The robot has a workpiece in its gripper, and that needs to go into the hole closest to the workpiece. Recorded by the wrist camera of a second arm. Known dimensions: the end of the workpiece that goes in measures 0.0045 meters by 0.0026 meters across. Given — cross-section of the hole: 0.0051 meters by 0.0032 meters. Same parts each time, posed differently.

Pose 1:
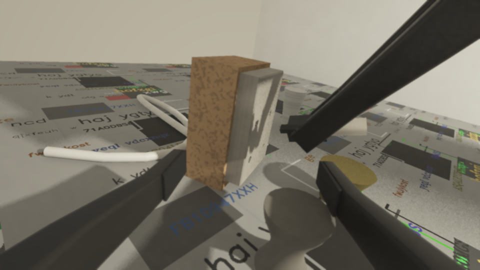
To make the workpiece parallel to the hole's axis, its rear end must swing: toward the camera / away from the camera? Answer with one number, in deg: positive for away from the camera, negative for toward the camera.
7
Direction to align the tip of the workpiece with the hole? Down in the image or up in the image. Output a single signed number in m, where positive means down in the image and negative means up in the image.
0.001
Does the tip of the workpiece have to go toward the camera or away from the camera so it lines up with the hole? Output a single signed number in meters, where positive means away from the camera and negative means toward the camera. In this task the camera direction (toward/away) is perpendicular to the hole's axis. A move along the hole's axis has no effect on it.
0.005
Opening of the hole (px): [256, 123]

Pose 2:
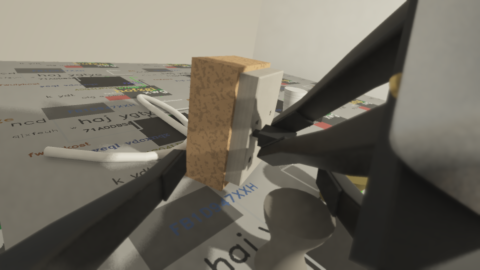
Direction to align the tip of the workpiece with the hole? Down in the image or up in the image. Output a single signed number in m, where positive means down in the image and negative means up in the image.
-0.006
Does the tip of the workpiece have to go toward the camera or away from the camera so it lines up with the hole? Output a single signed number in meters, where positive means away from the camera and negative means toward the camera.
0.001
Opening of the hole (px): [256, 123]

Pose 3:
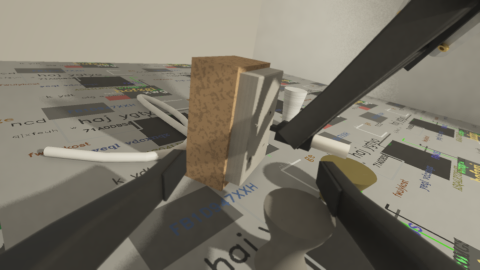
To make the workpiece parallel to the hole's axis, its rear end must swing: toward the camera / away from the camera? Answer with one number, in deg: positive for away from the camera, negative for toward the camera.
3
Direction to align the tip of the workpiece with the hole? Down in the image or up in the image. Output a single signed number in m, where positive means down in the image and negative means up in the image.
0.000
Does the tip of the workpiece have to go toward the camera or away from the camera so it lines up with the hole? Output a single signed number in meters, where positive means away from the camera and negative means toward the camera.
0.004
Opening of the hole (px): [256, 123]

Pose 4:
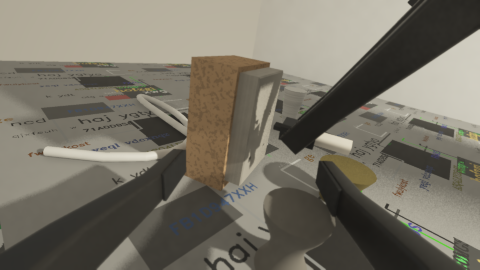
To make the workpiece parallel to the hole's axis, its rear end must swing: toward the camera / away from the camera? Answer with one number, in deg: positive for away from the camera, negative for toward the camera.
0
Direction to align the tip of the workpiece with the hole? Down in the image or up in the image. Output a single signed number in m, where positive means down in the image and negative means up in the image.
0.002
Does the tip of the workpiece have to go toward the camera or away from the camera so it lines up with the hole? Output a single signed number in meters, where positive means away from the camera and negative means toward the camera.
0.001
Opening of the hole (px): [256, 123]

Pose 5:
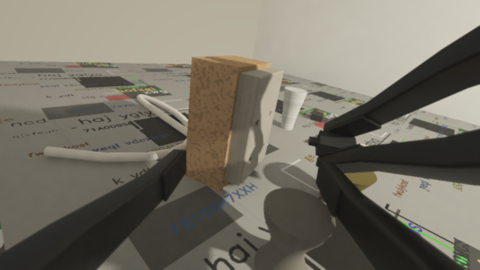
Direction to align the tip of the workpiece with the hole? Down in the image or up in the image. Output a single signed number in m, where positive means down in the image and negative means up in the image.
-0.001
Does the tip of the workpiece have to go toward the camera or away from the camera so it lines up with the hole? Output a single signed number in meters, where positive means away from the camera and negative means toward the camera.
-0.001
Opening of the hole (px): [256, 123]

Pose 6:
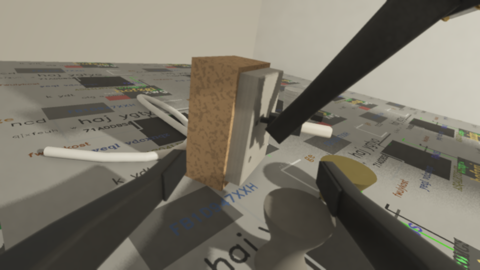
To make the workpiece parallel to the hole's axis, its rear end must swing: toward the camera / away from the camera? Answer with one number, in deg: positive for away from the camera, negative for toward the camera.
-16
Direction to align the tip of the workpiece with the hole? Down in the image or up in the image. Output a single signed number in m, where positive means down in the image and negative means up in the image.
0.003
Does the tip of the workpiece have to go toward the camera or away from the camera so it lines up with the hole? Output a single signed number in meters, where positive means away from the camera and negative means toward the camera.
-0.002
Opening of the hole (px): [256, 123]

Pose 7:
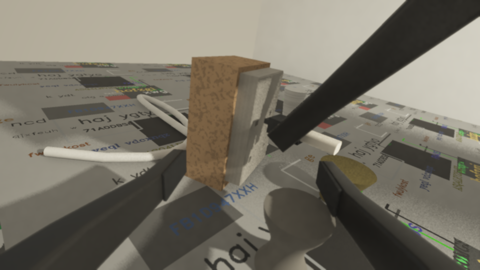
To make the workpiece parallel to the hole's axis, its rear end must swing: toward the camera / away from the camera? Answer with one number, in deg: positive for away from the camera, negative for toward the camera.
15
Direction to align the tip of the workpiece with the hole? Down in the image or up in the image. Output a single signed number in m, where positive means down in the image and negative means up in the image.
0.003
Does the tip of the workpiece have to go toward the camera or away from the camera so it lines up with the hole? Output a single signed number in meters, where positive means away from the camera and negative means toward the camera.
0.003
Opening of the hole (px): [256, 123]

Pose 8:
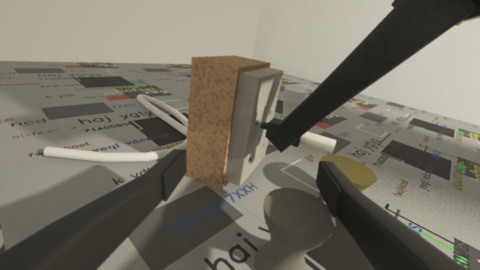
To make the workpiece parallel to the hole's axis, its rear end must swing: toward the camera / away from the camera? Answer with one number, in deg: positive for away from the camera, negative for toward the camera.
0
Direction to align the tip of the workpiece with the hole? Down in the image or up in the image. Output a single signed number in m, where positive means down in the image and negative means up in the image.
0.000
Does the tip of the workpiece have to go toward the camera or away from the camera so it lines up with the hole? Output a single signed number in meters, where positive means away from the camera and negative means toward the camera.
0.000
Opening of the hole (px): [256, 123]
